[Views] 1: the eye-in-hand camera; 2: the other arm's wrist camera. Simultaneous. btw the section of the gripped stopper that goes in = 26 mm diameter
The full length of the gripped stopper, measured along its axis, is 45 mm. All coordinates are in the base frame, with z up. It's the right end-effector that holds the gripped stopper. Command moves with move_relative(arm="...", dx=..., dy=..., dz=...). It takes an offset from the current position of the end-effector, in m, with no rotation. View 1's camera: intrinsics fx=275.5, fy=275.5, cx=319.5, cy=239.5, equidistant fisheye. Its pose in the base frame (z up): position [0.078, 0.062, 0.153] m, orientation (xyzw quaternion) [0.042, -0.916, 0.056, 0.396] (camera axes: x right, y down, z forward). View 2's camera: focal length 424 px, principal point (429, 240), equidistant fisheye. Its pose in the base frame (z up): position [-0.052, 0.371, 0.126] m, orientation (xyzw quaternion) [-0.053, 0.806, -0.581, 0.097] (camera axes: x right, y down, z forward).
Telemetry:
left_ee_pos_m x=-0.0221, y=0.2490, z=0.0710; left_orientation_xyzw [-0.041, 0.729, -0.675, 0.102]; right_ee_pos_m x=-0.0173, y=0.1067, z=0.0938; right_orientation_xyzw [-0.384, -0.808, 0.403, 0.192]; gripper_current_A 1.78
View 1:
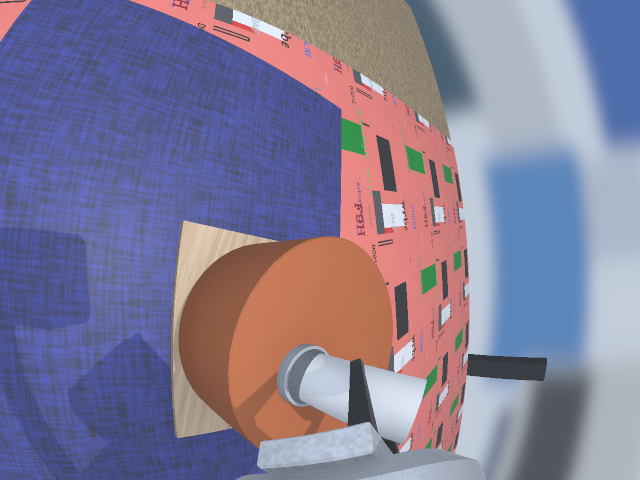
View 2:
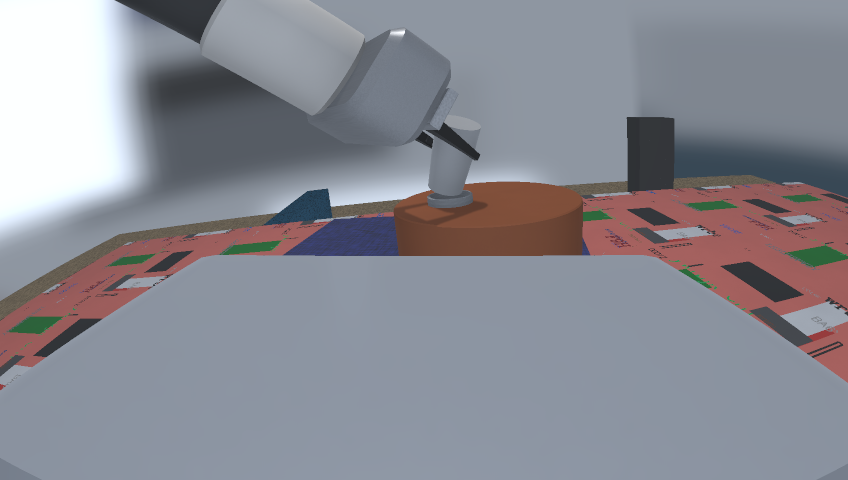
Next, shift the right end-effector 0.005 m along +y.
move_relative(arm="right", dx=0.0000, dy=0.0050, dz=0.0000)
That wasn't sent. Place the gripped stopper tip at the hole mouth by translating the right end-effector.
move_relative(arm="right", dx=-0.0028, dy=0.0018, dz=-0.0042)
